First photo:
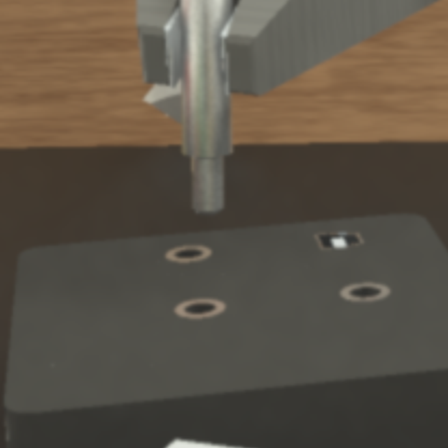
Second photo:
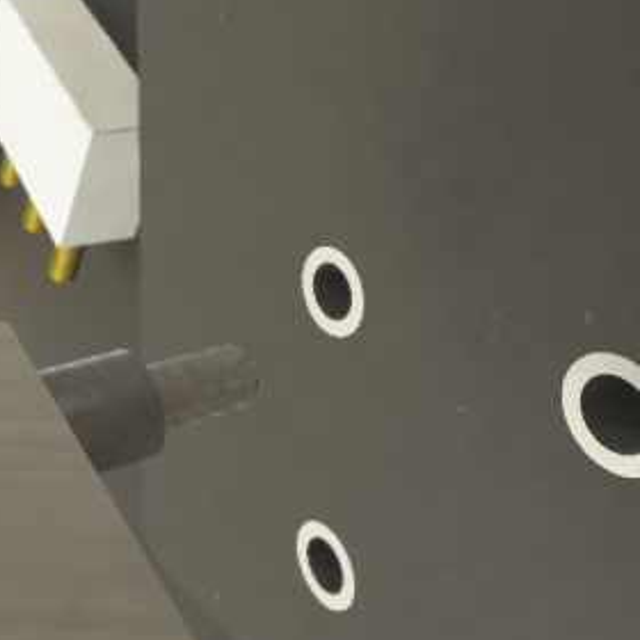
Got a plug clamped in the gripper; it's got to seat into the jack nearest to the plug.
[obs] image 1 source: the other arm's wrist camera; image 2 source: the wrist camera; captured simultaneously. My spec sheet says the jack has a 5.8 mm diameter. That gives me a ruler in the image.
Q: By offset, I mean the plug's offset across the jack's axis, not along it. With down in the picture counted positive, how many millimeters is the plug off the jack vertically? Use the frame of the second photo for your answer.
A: 6 mm

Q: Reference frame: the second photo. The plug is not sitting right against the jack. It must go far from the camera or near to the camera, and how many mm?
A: Far from the camera, by 6 mm.

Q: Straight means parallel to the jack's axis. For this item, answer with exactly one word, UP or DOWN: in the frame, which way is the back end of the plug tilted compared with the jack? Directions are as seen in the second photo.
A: DOWN
